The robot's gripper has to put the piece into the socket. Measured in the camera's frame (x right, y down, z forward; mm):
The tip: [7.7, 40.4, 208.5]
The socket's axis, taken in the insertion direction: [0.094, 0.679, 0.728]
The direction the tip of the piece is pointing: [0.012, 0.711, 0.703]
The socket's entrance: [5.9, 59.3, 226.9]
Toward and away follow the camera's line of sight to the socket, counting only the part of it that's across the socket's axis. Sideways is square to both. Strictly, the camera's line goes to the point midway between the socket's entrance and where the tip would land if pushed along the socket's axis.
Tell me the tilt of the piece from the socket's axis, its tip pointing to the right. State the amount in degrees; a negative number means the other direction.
-5

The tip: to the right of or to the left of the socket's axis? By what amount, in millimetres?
4.4 mm right

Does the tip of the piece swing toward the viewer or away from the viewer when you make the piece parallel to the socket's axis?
Away

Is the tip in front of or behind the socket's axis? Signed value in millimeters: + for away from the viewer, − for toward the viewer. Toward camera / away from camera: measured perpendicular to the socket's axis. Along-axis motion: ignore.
+0.8
